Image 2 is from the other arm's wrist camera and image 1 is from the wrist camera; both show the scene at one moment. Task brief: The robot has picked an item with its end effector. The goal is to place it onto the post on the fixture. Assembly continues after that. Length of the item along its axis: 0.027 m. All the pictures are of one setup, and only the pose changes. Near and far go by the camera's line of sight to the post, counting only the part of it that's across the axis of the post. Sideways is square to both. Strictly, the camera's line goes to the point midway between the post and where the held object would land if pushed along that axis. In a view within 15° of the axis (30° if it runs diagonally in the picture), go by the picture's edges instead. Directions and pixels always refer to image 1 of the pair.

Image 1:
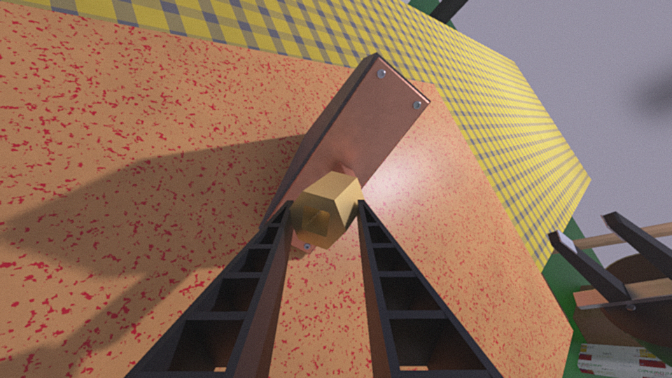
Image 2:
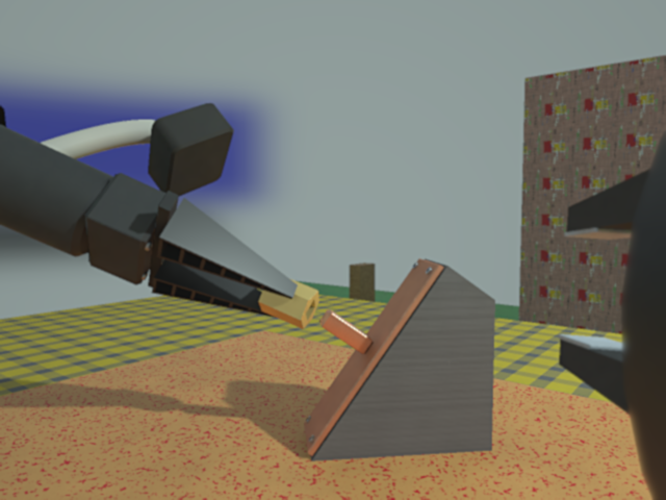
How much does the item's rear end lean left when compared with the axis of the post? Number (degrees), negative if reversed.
24
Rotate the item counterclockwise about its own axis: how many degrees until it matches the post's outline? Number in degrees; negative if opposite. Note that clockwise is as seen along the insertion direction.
-28
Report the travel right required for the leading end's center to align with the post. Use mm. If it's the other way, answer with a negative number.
4.0
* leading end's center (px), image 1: (341, 195)
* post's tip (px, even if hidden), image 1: (349, 191)
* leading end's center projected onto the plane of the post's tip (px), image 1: (339, 188)

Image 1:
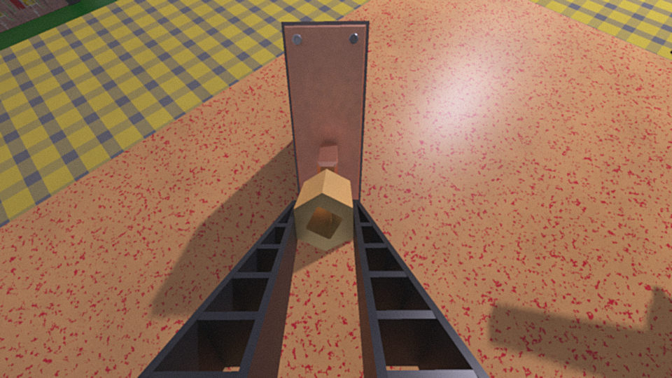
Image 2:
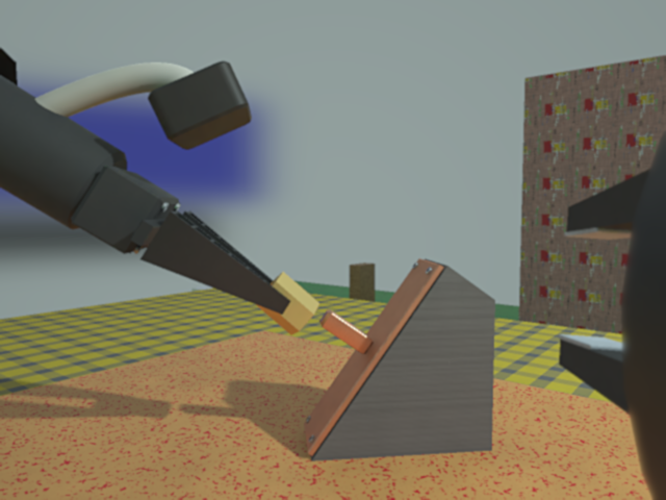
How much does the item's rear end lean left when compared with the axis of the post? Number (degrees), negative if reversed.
1
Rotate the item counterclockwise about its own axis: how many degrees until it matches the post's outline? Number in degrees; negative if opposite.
29
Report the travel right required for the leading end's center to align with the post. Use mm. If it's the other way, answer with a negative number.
-0.8
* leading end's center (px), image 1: (327, 193)
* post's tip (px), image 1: (327, 172)
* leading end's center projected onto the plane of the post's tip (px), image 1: (328, 185)

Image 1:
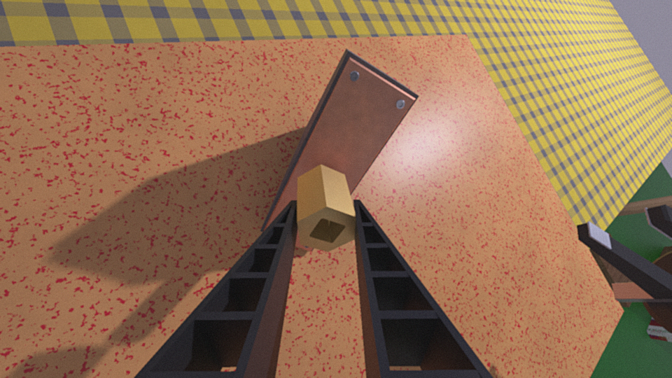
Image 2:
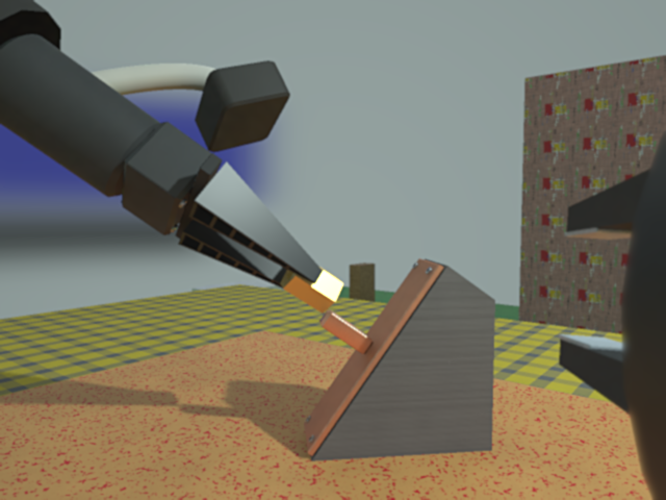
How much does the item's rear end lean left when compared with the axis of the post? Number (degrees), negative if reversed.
-8
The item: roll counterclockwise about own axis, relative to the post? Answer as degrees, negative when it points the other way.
-2
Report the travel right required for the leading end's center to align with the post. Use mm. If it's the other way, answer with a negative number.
2.5
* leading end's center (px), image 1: (321, 186)
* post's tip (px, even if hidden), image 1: (324, 208)
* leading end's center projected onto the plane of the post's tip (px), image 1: (321, 184)

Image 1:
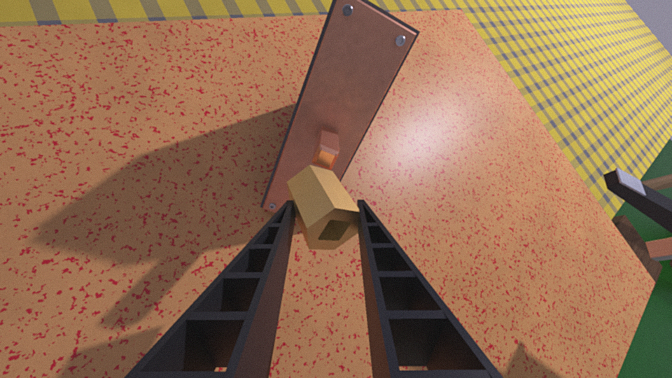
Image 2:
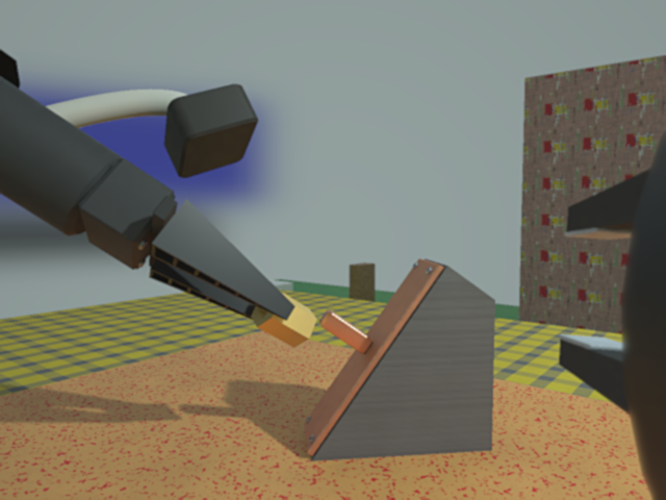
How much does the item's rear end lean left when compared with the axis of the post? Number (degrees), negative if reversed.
-24
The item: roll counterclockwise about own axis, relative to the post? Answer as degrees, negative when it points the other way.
-4
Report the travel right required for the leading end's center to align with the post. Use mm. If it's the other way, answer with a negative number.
4.9
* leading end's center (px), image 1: (310, 186)
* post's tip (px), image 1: (325, 159)
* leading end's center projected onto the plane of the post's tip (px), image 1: (311, 180)

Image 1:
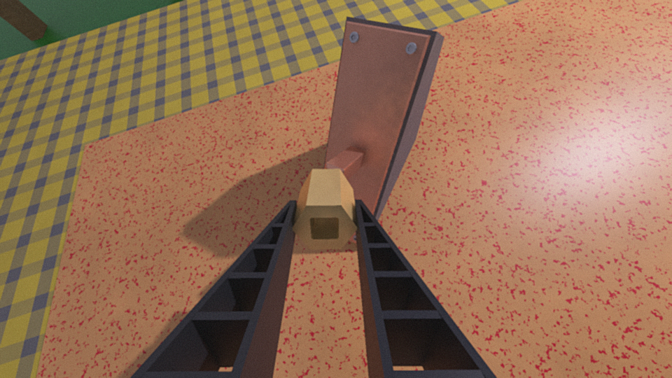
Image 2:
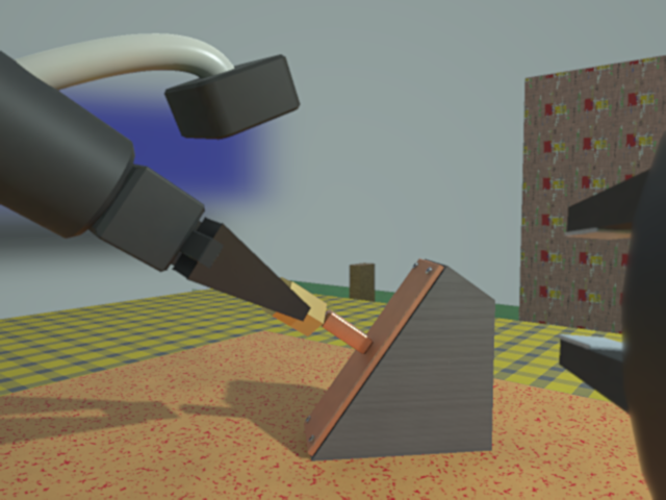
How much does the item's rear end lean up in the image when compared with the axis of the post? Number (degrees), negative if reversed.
-22
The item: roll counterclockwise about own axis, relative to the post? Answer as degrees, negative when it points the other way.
10
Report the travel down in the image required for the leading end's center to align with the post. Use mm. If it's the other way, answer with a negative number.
-2.8
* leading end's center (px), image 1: (326, 188)
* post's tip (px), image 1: (331, 176)
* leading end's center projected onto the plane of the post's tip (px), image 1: (332, 184)

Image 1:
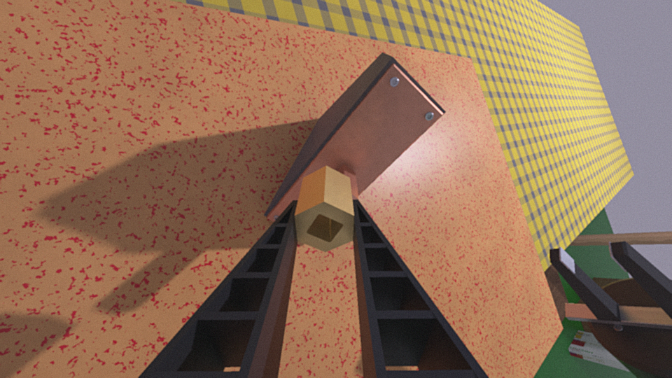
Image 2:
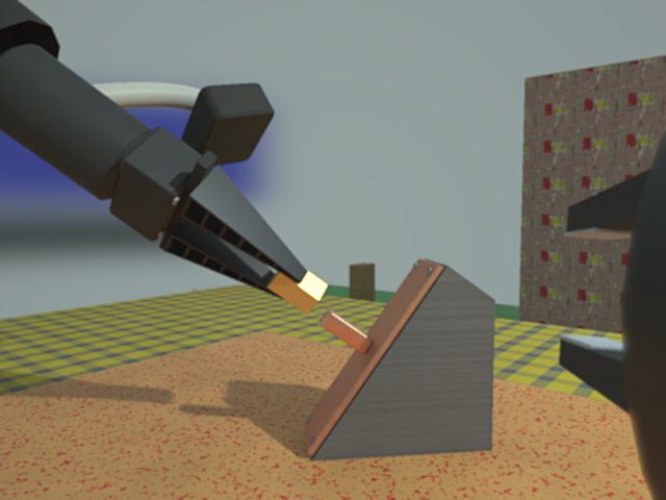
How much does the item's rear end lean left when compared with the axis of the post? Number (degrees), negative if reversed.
-1
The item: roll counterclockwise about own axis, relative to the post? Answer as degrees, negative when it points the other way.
9
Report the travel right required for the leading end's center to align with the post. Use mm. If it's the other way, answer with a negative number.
9.0
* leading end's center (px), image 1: (326, 188)
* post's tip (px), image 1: (345, 202)
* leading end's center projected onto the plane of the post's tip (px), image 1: (327, 181)
